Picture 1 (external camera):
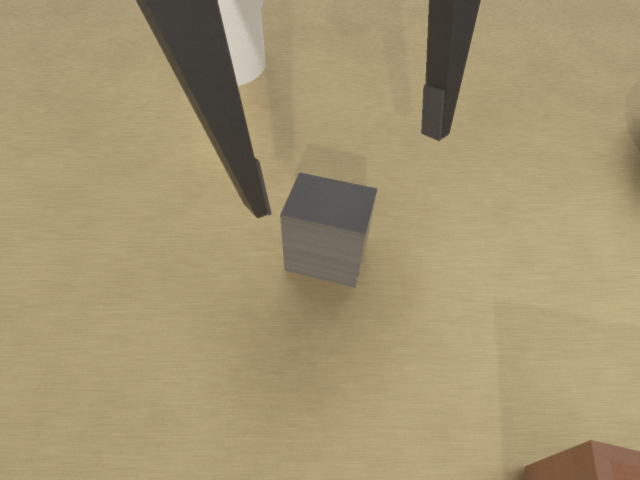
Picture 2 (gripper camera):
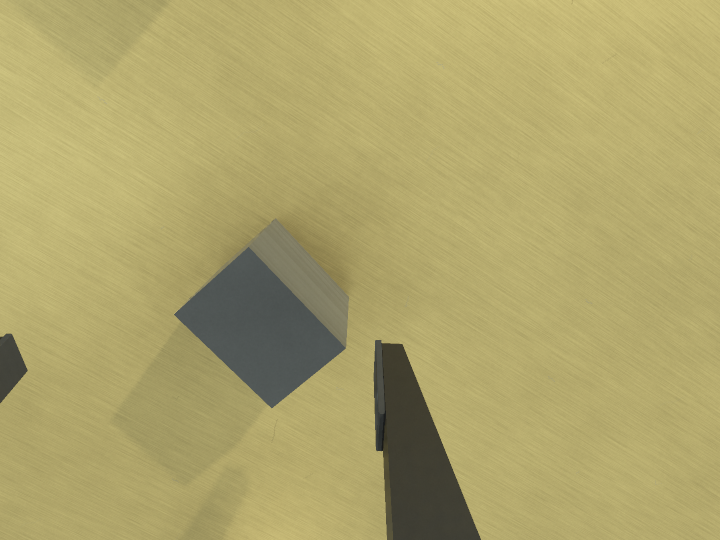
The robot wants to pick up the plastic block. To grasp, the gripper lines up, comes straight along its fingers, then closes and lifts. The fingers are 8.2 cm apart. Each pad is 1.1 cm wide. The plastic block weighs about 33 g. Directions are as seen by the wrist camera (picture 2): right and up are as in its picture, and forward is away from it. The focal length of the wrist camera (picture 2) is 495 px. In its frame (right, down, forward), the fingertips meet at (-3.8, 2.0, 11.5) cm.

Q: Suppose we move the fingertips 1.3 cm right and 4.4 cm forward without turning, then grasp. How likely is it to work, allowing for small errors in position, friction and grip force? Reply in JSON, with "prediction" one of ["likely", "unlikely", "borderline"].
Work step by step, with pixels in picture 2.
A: Open fingertips: (155, 329) and (410, 333)
Their height above the table: 0.8 cm
Way in: clear.
The fingers overlap it by 3.3 cm from their tips.
They meet a corner or a slope.
That's too steep for friction to hold.
Answer: {"prediction": "unlikely"}

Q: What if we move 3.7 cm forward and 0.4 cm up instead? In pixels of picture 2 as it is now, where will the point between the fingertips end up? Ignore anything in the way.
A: (237, 322)
